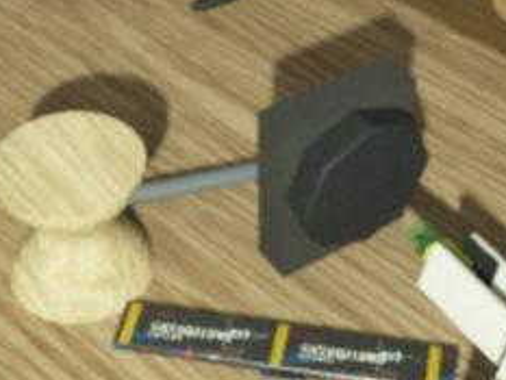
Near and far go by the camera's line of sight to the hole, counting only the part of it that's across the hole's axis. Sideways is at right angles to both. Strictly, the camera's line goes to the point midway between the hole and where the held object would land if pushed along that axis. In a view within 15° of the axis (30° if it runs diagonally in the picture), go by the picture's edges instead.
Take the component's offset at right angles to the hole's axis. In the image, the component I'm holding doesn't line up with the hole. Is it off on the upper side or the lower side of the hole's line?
lower
